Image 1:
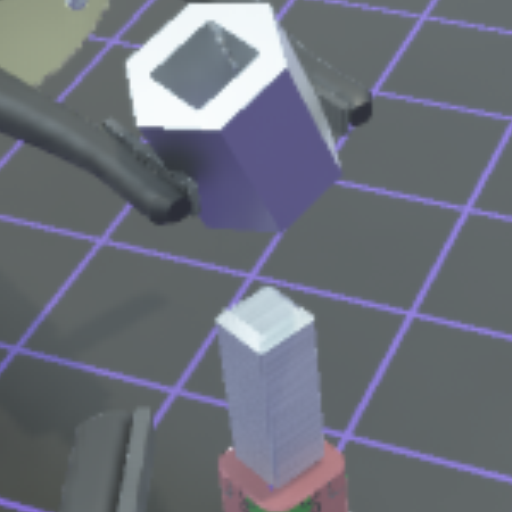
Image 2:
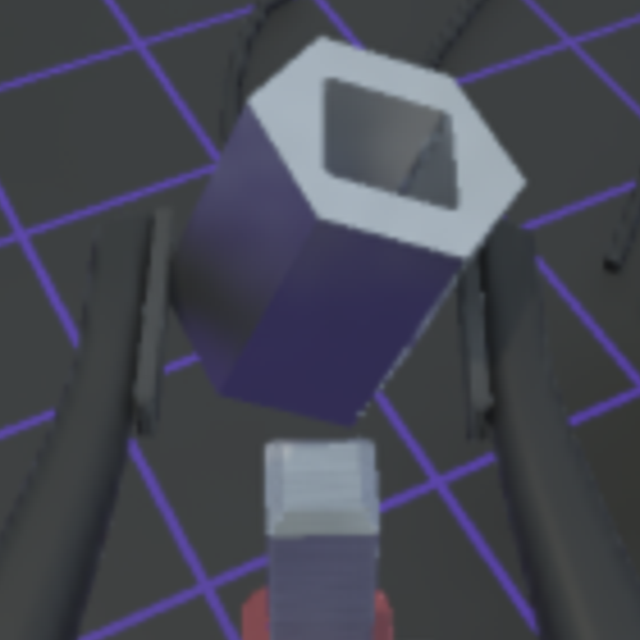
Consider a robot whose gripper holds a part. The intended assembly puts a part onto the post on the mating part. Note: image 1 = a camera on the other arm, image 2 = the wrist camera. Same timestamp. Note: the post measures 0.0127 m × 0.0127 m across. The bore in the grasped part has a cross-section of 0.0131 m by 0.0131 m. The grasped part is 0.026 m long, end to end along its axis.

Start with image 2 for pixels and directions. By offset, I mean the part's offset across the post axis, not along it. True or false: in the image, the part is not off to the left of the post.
False

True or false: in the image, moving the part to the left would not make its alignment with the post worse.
False

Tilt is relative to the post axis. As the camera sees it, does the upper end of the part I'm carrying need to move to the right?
No

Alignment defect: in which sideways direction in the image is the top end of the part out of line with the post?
Right

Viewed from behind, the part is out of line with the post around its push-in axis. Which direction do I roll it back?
Counterclockwise
